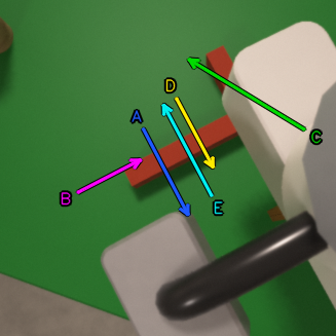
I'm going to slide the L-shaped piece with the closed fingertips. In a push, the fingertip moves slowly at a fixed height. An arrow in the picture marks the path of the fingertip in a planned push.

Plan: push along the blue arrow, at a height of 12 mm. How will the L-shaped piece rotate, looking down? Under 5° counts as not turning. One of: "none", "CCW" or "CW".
CCW
